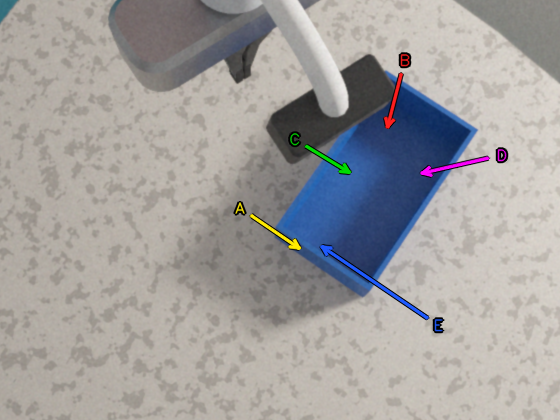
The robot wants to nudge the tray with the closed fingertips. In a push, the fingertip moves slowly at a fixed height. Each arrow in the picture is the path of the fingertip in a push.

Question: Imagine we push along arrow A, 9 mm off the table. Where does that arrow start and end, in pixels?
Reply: From (251, 215) to (298, 247)

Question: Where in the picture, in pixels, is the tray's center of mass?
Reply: (373, 186)

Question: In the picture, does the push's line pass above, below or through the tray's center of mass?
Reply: Below it

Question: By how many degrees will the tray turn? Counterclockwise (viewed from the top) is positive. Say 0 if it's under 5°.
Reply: 15
